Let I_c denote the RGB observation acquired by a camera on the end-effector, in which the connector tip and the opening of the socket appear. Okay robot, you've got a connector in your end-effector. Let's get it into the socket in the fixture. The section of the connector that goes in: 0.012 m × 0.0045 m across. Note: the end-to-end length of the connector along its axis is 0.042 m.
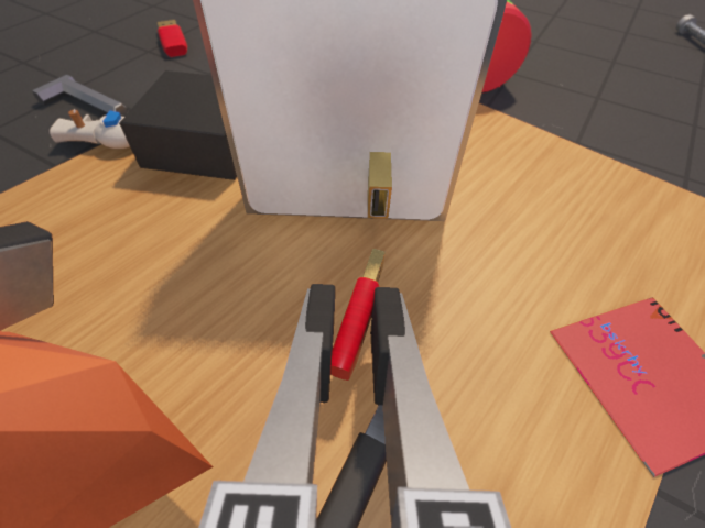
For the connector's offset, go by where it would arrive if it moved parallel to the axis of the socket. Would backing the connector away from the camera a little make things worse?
Yes
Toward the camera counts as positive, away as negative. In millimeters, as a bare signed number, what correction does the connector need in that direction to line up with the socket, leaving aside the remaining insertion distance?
9.8
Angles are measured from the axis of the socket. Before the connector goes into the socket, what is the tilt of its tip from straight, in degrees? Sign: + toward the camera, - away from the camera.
+8°
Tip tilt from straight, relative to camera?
8° toward the camera.
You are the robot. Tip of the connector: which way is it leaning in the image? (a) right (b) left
a
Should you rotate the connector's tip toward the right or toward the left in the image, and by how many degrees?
Toward the left, 17°
